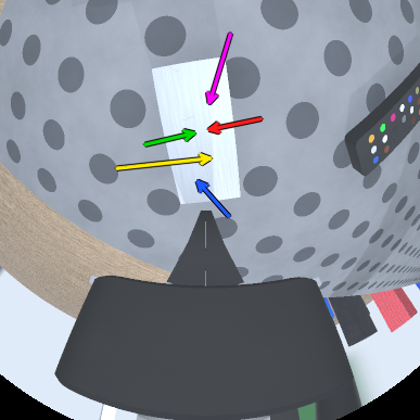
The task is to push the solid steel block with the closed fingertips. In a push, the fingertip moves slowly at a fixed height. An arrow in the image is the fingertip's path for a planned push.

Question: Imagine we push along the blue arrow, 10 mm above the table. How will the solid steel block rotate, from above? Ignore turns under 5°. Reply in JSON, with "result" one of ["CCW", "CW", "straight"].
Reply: {"result": "CW"}
